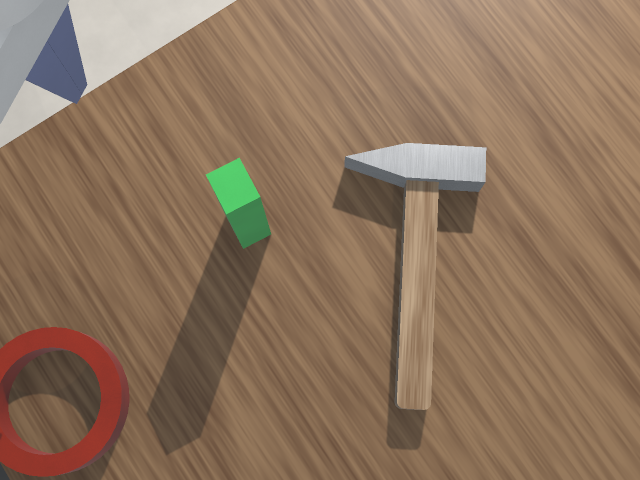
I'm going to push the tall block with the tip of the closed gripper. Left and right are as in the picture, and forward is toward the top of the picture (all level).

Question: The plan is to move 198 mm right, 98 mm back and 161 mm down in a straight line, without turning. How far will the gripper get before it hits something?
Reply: About 97 mm
